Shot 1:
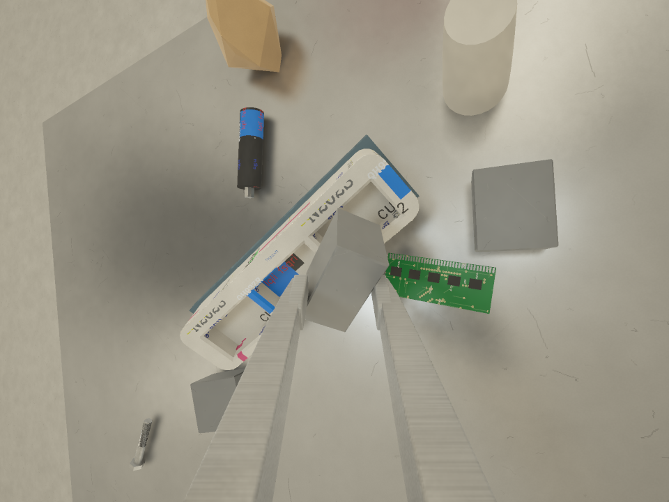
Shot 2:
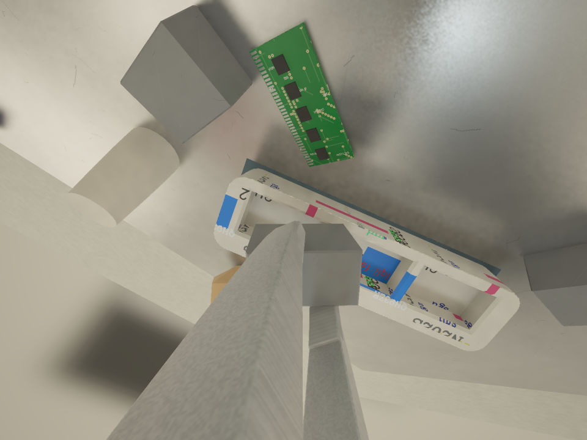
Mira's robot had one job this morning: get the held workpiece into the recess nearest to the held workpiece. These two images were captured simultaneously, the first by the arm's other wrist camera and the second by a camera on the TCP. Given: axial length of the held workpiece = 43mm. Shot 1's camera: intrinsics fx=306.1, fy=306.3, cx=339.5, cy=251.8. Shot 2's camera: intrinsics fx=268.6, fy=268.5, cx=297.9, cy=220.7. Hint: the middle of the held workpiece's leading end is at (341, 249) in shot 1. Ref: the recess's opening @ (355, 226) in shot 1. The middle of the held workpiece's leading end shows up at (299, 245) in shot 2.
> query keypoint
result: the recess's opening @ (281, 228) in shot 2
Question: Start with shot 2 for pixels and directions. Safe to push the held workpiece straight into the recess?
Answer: Not yet. Swing the held workpiece's tail end 7.2° to the left and 6.0° further from the camera, pivoting on its leading end. Turn it 22.4° clockwise, as seen from its tail end. Shift the held workpiece 14.3 mm to the left. Then push it straight in.
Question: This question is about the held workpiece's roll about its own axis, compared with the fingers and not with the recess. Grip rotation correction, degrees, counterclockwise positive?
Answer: +24.2°
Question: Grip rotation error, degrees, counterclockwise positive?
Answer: -24.2°
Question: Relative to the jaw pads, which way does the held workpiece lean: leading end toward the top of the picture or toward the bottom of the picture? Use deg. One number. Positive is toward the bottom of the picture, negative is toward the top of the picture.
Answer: -0.2
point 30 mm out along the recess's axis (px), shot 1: (358, 242)
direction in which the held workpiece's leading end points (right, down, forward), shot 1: [0.00, -0.54, 0.84]
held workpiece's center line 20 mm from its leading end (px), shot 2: (301, 259)
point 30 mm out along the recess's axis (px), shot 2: (272, 247)
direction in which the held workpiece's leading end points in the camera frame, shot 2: [-0.05, -0.27, 0.96]
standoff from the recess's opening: 14.9 mm
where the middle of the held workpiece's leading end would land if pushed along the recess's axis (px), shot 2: (301, 236)
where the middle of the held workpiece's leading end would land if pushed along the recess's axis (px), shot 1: (341, 240)
